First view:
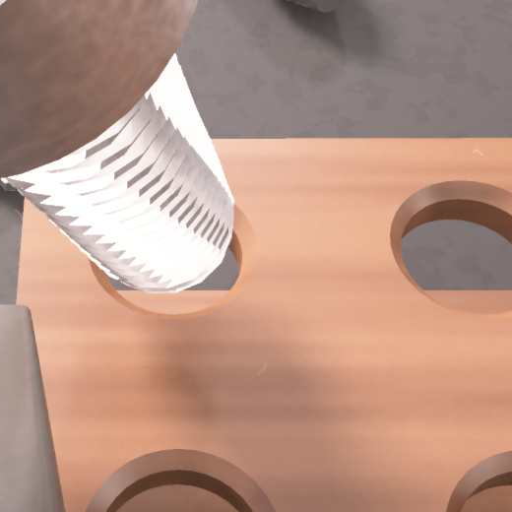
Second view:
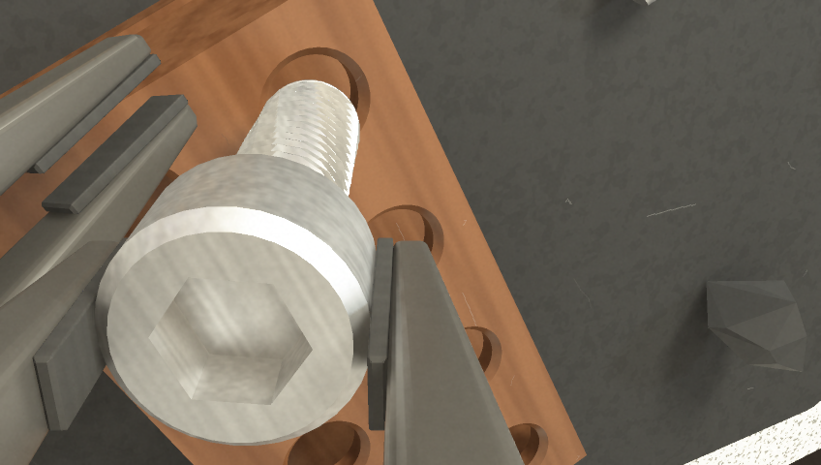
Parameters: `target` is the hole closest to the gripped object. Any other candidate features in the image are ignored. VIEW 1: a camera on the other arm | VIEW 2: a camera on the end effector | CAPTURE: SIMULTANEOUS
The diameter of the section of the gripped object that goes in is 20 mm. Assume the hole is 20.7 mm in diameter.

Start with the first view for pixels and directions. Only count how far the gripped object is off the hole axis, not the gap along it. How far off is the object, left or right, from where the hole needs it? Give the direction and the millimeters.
1.6 mm left
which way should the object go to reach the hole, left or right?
right
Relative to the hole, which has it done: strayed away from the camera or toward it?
toward
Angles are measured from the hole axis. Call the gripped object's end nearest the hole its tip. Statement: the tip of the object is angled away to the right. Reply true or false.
true
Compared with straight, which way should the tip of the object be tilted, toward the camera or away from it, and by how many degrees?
Toward the camera, 21°
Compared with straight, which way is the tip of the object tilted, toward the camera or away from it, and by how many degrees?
Away from the camera, 21°
